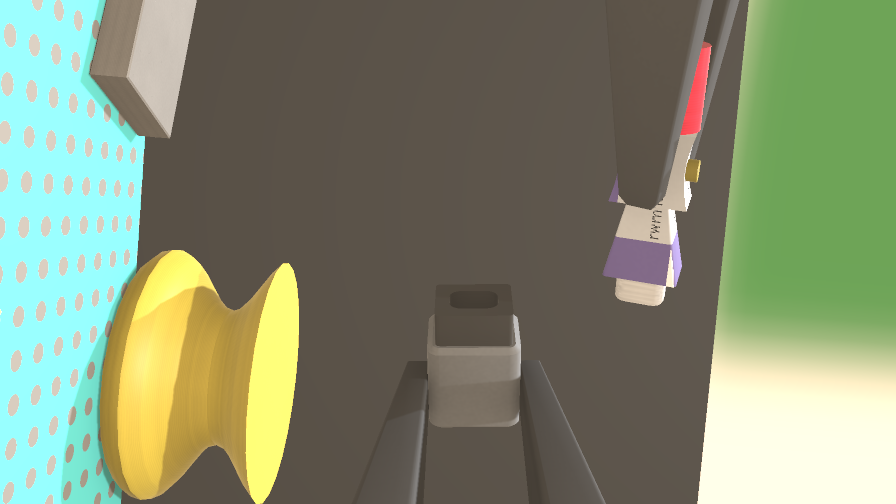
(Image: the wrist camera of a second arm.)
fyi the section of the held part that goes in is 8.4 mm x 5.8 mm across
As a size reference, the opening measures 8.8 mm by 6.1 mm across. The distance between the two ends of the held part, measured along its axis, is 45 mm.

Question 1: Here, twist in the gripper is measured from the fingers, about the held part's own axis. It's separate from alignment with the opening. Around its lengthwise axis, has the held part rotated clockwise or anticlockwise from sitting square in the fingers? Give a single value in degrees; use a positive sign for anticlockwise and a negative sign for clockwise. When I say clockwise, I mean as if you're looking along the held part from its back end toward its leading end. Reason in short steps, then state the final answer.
Across its leading end, its midline runs from [617, 292] to [662, 299]
Square in the fingers, that would run from [618, 290] to [661, 302]
So it's rolled about 12° anticlockwise
Final answer: 12
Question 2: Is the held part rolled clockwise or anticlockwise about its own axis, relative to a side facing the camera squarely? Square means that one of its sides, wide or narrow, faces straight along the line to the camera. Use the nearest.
Clockwise
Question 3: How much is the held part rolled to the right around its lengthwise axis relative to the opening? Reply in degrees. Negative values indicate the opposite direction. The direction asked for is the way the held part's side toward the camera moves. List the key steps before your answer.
Across its leading end, its midline runs from [617, 292] to [662, 299]
Matched to the opening, that would run from [617, 296] to [662, 295]
So it's rolled about 21° to the left
Final answer: -21
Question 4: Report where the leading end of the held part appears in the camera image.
[639, 295]
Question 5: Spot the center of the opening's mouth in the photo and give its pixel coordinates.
[473, 299]
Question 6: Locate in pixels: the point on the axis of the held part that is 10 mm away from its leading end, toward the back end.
[645, 245]
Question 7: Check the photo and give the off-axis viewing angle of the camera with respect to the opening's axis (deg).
59
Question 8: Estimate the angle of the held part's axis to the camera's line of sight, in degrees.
60
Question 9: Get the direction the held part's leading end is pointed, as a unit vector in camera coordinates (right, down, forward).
[0.01, 0.89, 0.46]
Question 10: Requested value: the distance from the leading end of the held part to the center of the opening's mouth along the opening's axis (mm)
0.9
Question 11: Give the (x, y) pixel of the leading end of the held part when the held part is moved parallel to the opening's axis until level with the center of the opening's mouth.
[639, 300]
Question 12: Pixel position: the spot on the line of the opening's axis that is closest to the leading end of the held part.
[473, 295]
